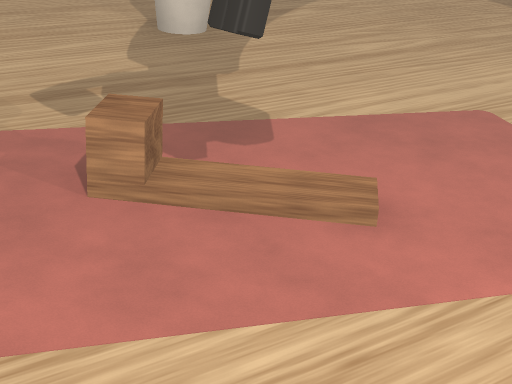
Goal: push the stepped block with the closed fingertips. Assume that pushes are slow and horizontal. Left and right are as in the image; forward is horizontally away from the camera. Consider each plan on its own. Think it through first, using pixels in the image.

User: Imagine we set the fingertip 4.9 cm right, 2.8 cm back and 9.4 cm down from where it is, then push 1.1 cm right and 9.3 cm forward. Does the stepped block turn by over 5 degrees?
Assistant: Center of mass: [191, 167]
Path: [322, 238] to [328, 169]
Looking along the push, its line passes 7.8 cm right of the center of mass.
Pushing on the right turns it counterclockwise.
Answer: Yes

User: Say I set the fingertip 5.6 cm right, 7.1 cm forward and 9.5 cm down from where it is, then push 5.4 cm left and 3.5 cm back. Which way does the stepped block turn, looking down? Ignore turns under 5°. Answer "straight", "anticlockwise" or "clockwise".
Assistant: Center of mass: [191, 167]
Path: [321, 165] to [232, 183]
Looking along the push, its line passes 1.7 cm left of the center of mass.
Pushing on the left turns it clockwise.
Answer: clockwise

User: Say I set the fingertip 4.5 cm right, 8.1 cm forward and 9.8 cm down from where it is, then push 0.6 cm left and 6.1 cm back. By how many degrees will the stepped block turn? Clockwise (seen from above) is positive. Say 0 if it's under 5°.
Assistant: Center of mass: [191, 167]
Path: [302, 164] to [297, 204]
Looking along the push, its line passes 6.2 cm left of the center of mass.
Pushing on the left turns it clockwise.
Answer: 27
